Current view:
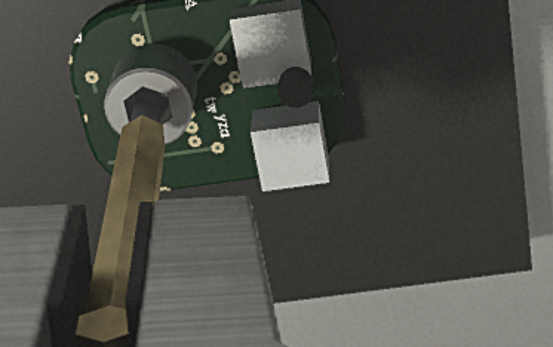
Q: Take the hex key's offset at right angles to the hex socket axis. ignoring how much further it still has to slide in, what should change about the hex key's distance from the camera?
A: make it closer
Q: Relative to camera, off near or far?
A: Far
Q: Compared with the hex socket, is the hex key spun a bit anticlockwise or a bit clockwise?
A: clockwise
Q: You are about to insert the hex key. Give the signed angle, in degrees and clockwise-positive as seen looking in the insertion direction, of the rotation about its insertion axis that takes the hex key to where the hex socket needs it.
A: -8°
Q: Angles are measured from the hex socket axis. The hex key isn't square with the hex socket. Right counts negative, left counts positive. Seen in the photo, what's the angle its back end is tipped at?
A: -2°
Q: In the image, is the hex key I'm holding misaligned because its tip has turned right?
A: No
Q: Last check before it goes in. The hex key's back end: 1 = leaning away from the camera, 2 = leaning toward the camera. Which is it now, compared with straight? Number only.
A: 2
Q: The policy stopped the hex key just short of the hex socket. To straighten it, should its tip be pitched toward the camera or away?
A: Its tip should be pitched toward the camera.
